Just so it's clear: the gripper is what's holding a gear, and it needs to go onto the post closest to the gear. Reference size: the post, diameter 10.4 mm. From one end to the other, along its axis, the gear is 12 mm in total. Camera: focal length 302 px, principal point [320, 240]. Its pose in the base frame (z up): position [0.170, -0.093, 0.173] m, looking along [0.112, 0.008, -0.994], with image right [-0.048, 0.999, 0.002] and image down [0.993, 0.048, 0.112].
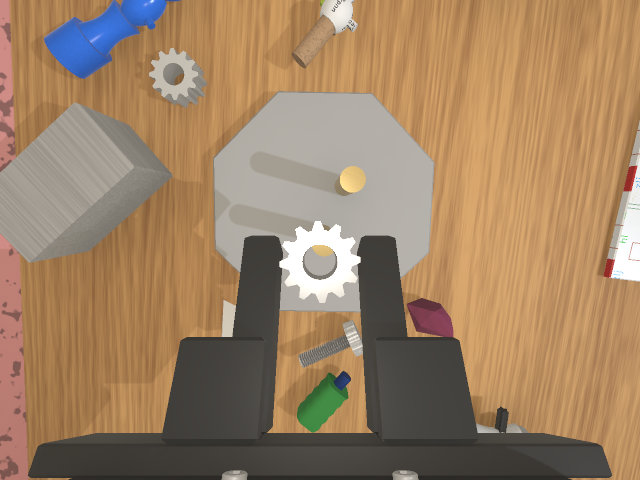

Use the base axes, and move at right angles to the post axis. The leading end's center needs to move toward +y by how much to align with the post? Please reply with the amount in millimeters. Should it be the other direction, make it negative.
1.7

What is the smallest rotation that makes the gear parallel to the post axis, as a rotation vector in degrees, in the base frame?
[0, 7, 0]

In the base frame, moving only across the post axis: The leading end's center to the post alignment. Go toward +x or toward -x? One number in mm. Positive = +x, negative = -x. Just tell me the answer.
-3.1

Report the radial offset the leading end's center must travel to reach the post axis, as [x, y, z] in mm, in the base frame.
[-3.1, 1.7, 0.0]

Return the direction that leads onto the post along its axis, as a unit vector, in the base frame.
[0.00, 0.00, -1.00]

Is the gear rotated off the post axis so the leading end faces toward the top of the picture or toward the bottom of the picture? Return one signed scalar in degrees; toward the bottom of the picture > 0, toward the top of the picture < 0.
7

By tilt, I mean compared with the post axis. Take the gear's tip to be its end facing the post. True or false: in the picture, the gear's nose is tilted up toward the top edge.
False

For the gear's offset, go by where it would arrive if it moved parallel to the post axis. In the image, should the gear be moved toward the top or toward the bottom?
Top
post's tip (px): [324, 243]
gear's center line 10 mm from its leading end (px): [319, 261]
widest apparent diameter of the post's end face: 25 px
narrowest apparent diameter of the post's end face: 25 px
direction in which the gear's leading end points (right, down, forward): [0.00, 0.01, 1.00]
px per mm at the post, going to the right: 2.4
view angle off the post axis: 7 degrees

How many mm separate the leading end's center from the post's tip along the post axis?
Hard to tell when looking along the axis: probably 14 to 27 mm. A look from the side would settle it.
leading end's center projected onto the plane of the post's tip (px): [319, 251]
